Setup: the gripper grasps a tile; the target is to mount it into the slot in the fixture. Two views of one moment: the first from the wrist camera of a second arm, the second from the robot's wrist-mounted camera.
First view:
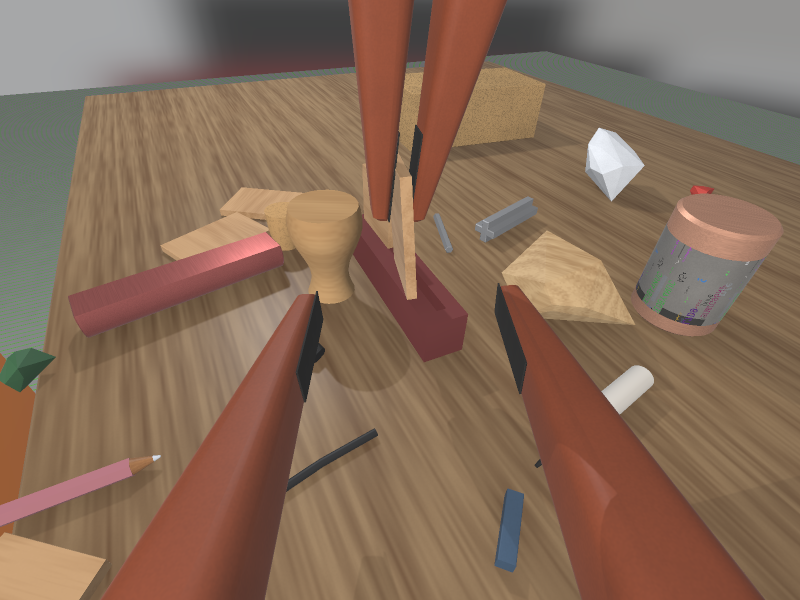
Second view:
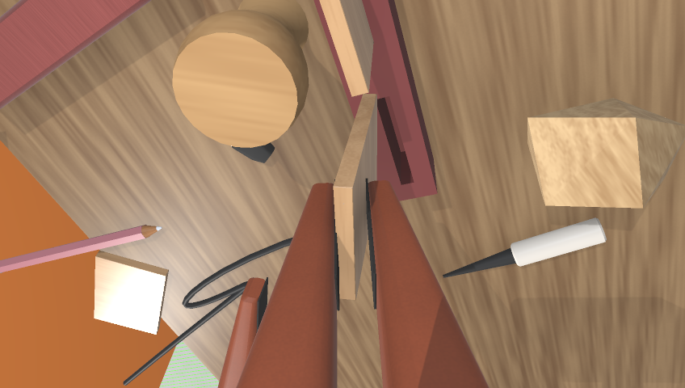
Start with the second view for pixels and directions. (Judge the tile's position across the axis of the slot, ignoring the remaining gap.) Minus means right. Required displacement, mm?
-10.6 mm

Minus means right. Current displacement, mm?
10.6 mm

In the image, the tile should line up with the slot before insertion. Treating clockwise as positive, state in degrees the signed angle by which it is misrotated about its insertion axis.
+15°

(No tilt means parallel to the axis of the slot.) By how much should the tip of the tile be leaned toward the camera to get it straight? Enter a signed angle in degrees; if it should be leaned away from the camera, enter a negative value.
5°

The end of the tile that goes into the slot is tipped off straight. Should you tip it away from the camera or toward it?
toward

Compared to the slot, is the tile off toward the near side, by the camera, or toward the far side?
Toward the near side, 2.9 mm.

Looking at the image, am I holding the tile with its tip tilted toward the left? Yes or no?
No
